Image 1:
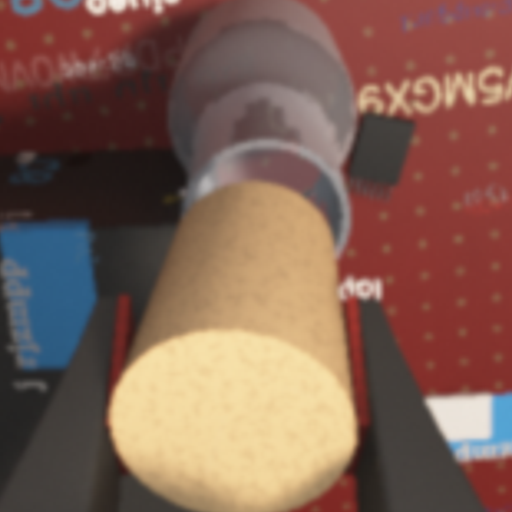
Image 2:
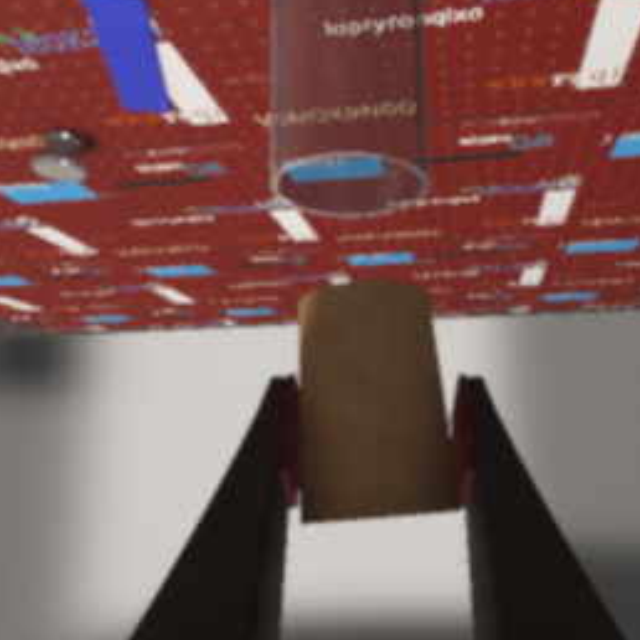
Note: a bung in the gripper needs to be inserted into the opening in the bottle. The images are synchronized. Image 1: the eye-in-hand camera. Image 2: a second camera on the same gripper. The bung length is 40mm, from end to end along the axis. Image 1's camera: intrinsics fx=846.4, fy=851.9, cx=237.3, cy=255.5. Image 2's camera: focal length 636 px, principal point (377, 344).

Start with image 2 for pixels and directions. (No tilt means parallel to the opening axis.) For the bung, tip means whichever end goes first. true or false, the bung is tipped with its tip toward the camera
false
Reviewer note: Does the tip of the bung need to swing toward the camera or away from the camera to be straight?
The tip needs to swing 6° toward the camera.
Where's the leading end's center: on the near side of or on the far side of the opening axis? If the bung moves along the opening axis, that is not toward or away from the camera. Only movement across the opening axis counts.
far side
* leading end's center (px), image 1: (253, 254)
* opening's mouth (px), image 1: (266, 221)
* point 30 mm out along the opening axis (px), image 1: (269, 299)
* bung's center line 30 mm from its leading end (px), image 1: (238, 376)
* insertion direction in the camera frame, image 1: [0.02, -0.42, 0.91]
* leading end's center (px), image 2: (364, 303)
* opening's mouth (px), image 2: (350, 188)
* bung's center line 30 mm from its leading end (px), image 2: (376, 460)
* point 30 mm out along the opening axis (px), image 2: (351, 342)
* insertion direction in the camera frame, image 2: [-0.02, -0.99, 0.16]
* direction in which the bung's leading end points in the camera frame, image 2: [-0.08, -0.96, 0.26]
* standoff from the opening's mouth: 22 mm
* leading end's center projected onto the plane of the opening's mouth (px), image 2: (362, 195)
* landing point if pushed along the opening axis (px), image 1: (253, 202)
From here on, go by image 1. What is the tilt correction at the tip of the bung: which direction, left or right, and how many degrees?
Left, 4°
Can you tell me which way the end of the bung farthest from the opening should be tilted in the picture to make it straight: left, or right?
Right
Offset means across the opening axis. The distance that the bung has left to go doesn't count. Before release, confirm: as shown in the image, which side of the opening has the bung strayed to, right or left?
Left
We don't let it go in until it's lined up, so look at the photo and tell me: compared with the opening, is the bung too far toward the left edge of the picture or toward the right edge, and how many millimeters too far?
Toward the left edge, 2 mm
